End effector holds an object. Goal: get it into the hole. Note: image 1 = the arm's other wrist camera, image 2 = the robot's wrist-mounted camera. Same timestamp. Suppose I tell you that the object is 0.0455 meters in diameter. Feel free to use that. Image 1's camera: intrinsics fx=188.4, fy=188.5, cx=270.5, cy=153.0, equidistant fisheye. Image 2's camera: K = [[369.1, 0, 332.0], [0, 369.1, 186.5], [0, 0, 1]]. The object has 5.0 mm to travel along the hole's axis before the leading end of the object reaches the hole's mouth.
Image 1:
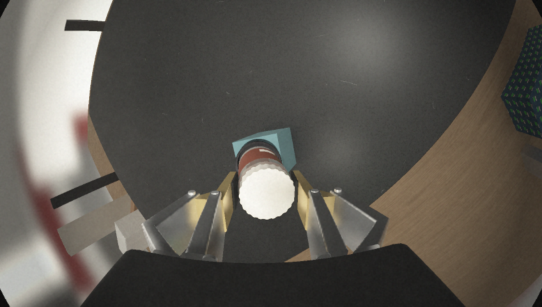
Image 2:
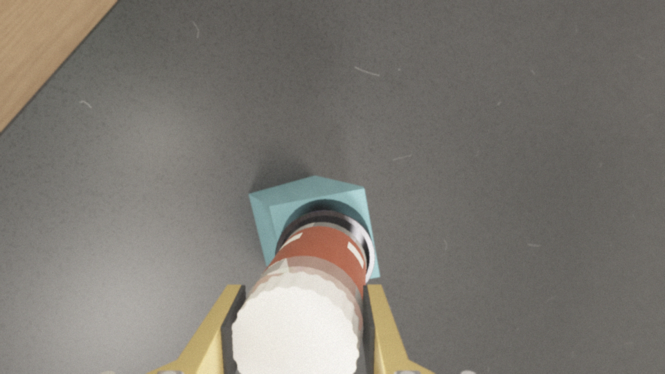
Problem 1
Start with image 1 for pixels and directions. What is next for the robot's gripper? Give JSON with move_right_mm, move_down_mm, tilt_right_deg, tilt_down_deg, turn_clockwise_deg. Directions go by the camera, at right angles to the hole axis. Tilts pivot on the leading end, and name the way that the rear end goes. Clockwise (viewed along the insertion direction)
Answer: {"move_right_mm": -0.6, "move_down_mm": 0.0, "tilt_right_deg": -6, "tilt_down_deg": -3, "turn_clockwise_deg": 0}
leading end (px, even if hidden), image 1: (258, 165)
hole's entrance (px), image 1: (258, 164)
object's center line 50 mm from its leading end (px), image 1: (263, 182)
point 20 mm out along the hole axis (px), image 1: (258, 169)
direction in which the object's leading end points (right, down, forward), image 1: [-0.15, -0.24, 0.96]
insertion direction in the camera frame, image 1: [-0.04, -0.19, 0.98]
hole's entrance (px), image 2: (324, 258)
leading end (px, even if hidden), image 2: (323, 262)
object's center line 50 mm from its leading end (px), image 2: (306, 309)
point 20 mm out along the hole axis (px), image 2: (324, 275)
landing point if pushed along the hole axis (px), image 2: (323, 258)
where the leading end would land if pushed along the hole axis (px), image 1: (259, 164)

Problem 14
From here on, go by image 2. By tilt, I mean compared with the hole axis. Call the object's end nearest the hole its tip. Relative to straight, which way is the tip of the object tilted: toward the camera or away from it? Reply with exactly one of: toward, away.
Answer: away

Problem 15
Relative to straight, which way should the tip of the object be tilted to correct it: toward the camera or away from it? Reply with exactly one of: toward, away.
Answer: toward
